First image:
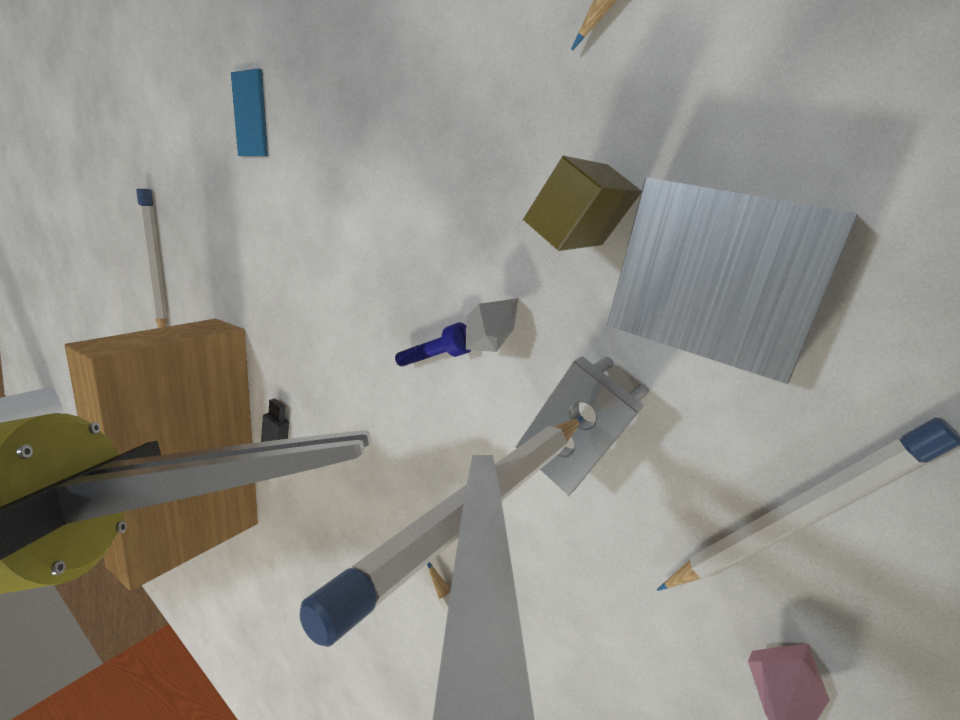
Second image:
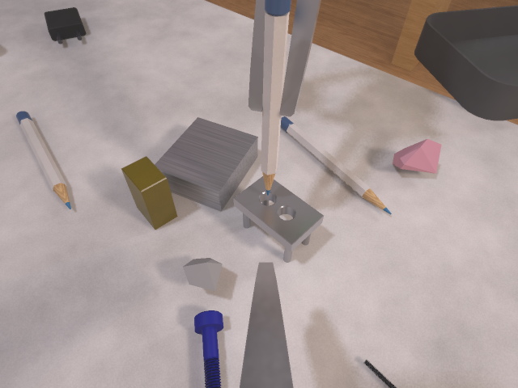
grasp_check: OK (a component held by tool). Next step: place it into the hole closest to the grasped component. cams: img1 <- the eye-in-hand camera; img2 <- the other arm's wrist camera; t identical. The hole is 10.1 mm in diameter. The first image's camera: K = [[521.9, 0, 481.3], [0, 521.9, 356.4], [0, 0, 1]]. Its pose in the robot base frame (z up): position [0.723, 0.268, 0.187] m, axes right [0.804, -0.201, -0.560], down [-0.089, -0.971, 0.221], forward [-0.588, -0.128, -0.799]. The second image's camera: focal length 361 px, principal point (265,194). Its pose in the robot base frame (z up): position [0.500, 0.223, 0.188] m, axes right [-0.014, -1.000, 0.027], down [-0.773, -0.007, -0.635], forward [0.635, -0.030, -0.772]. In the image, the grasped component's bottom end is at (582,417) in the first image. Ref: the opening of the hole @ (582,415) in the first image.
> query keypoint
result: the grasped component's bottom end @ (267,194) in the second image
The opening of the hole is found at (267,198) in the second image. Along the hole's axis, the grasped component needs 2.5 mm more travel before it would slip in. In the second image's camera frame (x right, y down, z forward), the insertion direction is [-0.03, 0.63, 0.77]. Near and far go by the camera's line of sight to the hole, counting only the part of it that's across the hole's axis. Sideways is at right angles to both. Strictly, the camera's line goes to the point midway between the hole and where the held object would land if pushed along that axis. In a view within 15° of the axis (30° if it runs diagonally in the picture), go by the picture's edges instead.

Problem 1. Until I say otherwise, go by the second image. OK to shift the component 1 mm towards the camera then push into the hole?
Yes. It's already straight, so go ahead.
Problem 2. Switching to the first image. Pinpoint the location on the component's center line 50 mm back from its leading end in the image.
(511,472)
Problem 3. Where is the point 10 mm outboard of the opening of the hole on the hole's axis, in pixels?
(571,424)
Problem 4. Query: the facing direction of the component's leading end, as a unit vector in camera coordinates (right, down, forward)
[0.56, -0.22, 0.80]
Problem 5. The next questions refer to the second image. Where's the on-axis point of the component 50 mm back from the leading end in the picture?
(271,131)
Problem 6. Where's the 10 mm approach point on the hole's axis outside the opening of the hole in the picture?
(268,187)
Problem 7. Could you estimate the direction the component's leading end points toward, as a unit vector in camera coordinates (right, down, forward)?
[-0.03, 0.63, 0.77]
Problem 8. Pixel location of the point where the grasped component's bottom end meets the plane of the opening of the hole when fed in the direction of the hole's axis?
(267,197)
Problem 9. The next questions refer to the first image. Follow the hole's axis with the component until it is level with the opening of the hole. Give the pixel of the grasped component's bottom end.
(584,415)
